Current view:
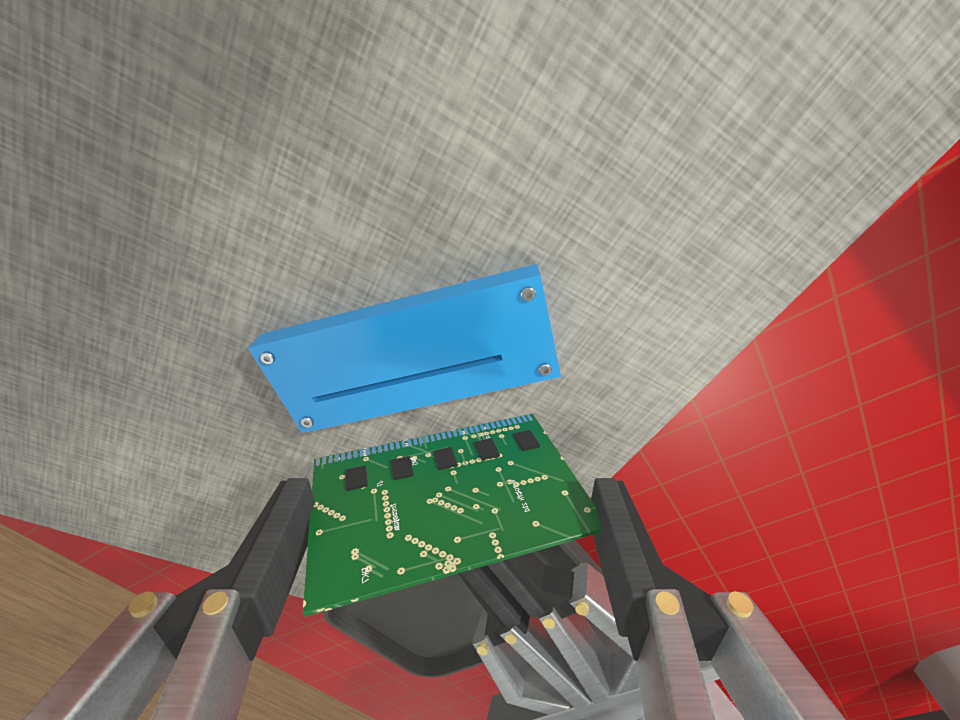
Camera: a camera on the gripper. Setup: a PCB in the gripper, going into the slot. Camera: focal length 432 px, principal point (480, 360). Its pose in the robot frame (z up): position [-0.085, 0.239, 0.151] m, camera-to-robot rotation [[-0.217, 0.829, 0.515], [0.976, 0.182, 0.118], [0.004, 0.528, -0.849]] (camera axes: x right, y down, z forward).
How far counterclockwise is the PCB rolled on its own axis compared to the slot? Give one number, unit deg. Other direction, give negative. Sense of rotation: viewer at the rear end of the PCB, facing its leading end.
-13
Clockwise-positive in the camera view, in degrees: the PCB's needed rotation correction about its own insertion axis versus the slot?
-13°
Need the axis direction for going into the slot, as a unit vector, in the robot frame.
[0.00, 0.00, -1.00]
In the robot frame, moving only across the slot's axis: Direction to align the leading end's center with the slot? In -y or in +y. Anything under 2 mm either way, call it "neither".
-y
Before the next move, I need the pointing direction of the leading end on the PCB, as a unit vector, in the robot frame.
[0.12, -0.25, -0.96]
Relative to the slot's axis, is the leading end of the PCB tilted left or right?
Left
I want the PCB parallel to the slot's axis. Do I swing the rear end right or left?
Left
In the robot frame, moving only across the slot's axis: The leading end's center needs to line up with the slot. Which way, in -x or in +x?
-x
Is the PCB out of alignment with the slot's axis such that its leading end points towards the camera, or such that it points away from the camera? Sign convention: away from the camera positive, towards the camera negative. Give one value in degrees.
+7
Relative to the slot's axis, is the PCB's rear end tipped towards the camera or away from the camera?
Towards
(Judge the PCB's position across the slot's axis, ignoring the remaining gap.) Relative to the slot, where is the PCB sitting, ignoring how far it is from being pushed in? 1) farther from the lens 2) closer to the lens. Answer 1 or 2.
1
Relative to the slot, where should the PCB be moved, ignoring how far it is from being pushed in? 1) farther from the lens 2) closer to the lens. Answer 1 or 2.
2
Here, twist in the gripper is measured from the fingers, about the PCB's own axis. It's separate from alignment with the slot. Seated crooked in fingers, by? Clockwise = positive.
-2°
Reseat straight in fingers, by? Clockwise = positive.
+2°
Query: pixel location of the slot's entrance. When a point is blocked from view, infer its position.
(404, 379)
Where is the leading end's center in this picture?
(429, 436)
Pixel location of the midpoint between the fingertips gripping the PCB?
(452, 497)
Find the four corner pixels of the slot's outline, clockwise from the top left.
(312, 397), (499, 354), (501, 360), (316, 402)
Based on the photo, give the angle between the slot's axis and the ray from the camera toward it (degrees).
36
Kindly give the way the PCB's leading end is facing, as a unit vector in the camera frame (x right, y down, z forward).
[-0.28, -0.45, 0.85]
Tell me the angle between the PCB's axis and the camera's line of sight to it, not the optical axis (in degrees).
39
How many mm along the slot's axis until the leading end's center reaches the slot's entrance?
25.0 mm
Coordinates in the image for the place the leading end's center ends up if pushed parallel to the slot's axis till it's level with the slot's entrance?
(435, 394)
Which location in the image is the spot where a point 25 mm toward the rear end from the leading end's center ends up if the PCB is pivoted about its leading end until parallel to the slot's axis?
(422, 492)
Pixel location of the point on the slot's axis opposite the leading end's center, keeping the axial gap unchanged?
(394, 420)
